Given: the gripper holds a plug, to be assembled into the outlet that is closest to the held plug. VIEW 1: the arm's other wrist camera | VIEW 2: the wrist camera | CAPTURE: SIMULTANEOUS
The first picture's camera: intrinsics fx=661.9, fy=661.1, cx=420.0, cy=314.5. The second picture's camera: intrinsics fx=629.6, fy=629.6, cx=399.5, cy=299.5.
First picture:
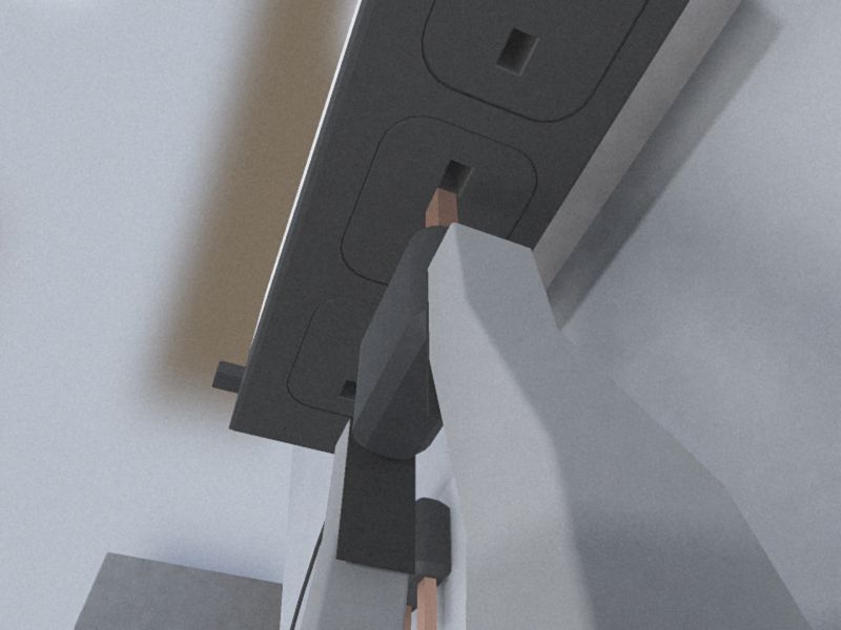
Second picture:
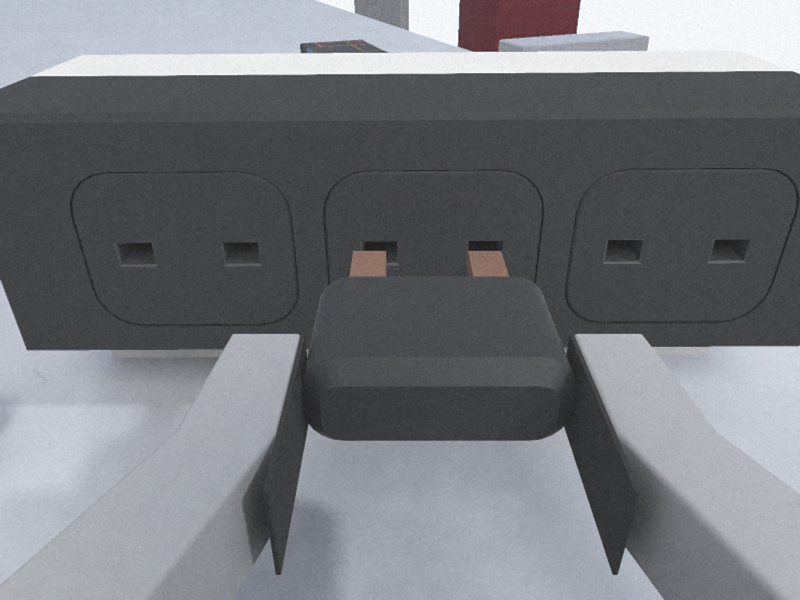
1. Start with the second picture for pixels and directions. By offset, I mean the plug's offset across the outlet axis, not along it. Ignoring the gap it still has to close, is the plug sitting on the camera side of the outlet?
Yes
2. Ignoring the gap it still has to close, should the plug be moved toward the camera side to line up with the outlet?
No
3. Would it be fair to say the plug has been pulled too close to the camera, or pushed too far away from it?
pulled
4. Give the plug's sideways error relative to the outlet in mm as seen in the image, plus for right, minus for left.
-1.3 mm
